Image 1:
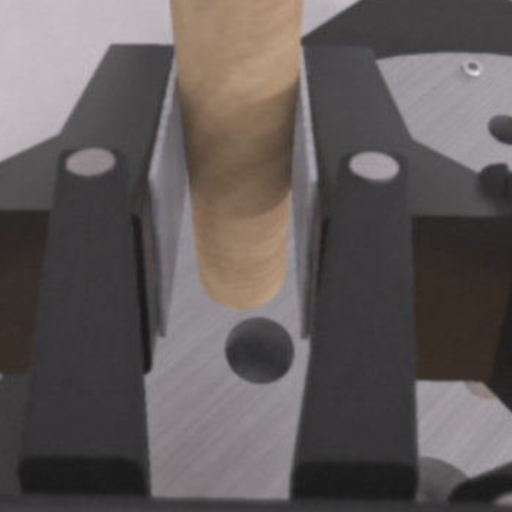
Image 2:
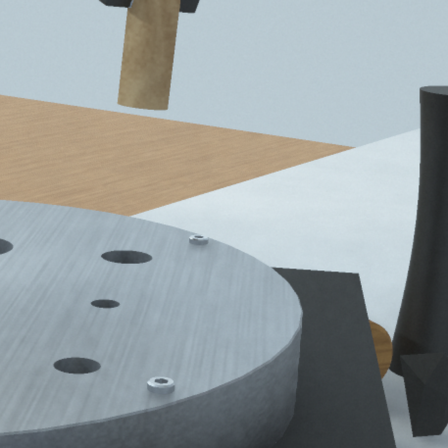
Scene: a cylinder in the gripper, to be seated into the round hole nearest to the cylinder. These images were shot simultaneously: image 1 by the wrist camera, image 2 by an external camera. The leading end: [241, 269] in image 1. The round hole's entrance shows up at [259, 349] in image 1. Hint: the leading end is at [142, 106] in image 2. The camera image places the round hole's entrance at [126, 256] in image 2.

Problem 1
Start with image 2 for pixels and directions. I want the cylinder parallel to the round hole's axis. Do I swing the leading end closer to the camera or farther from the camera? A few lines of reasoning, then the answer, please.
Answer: If it were straight, the cylinder would be seen about 82° from end-on
It's seen about 84° from end-on
Its top leans 84 - 82 = 2° farther from the camera, so its leading end points closer to the camera
Final answer: farther

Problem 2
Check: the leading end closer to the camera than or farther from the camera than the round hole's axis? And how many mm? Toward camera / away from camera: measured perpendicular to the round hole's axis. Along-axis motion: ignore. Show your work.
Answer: Image 2: leading end at [142, 106], round hole at [126, 256]
Image 1: leading end at [241, 269], round hole at [259, 349]
Let g be the gap along the axis, d the offset away from image 2's camera, and s the offset to the right in image 2
s ≈ 2.8 mm
In image 2 it looks 45.7 mm out along the axis: 0.96 g + 0.26 d = 45.7
In image 1 it looks 12.5 mm out along the axis: 0.4 g - 0.81 d + 0.43 s = 12.5
Solving: g = 45.3 mm, d = 8.4 mm
Final answer: 8.4 mm farther

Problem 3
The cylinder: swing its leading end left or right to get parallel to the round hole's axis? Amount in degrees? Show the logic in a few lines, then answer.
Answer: Leading end at [142, 106]
30 mm back along its center line: [153, 5]
If it were straight, that would be at [146, 5]
The difference has a component of 7.0 px right
At about 3.37 px/mm, that's 7.0 / 3.37 = 2.1 mm
Its top leans asin(2.1 / 30) = 4° that way, so its leading end points left
Final answer: 4° right
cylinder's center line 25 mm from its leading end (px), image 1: [239, 189]
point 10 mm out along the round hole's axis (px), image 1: [264, 331]
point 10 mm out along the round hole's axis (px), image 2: [128, 225]
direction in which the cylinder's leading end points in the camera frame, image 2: [-0.11, 0.97, 0.22]
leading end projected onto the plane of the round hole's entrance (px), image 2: [136, 250]
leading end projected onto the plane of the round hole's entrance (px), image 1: [226, 367]
